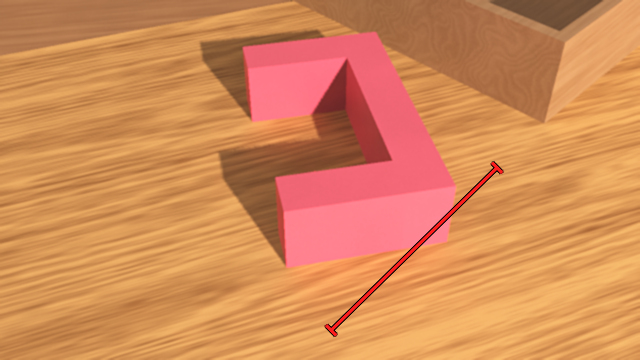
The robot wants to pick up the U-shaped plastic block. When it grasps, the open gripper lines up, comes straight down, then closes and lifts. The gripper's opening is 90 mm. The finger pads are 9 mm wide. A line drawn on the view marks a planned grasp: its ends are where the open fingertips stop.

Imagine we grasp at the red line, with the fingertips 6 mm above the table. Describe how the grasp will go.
A finger catches its edge, and pushes it aside.

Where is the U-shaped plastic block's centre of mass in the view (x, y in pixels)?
(355, 133)
